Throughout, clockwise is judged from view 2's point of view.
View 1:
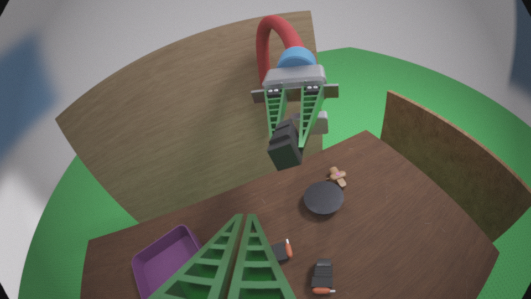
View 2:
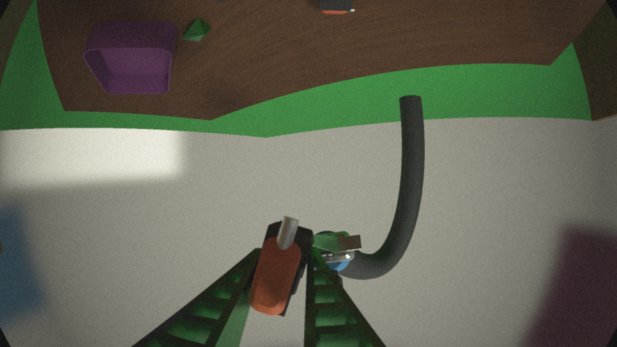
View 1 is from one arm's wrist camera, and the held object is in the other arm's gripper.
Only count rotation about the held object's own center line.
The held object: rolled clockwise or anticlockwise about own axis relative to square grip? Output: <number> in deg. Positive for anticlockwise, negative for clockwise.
-18.6
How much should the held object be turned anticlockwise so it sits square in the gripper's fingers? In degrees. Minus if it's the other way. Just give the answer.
18.6
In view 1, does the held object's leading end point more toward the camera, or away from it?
toward
